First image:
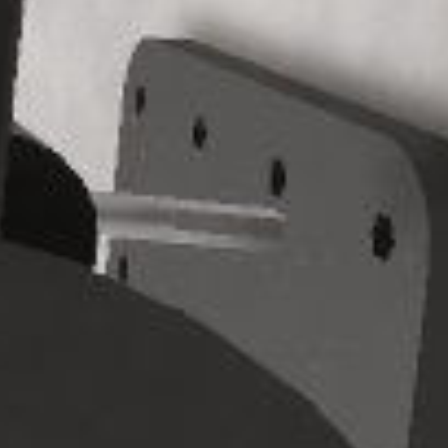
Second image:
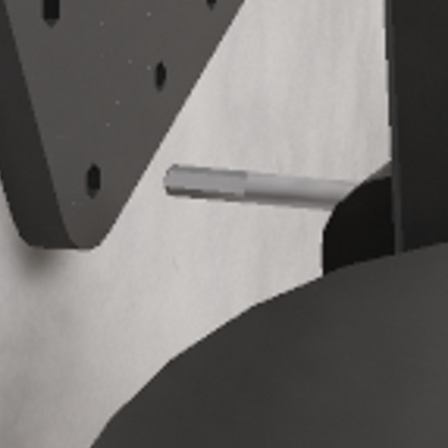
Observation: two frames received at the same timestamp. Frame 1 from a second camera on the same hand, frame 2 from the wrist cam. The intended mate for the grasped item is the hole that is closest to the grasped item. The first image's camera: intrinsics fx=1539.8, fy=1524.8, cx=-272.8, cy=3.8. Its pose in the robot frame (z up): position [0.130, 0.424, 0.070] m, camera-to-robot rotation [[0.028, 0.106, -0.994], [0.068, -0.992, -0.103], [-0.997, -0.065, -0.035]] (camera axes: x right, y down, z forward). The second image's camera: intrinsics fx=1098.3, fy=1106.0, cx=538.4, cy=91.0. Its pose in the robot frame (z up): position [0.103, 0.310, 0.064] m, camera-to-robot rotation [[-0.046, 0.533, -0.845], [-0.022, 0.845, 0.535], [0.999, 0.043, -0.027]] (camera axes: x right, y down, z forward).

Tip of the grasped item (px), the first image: (277, 231)
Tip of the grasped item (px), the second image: (168, 179)
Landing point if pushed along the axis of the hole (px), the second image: (95, 176)
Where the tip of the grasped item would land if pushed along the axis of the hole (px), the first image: (378, 237)
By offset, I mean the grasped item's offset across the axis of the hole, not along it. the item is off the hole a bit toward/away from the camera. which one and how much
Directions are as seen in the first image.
away, 1 mm
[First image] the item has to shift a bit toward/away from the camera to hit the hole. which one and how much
toward, 1 mm
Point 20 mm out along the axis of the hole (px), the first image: (161, 224)
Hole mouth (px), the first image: (382, 237)
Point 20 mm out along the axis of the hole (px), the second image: (253, 188)
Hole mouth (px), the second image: (93, 181)
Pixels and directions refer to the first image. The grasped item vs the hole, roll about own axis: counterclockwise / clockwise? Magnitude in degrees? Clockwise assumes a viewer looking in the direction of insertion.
Hard to tell from this view: probably between 34° clockwise and 7° clockwise. I'd look again from closer, or from another side.
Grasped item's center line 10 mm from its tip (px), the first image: (168, 220)
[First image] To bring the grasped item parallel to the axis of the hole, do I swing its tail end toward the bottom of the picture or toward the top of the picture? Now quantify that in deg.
2° down
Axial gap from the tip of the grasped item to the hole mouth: 9 mm
